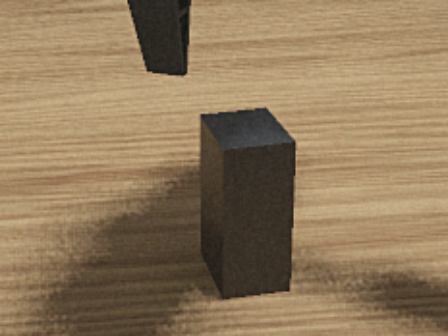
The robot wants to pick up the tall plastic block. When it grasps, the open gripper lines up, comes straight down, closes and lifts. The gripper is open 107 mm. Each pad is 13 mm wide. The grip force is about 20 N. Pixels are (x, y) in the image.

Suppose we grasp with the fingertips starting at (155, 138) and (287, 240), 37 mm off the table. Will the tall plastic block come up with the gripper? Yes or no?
Yes
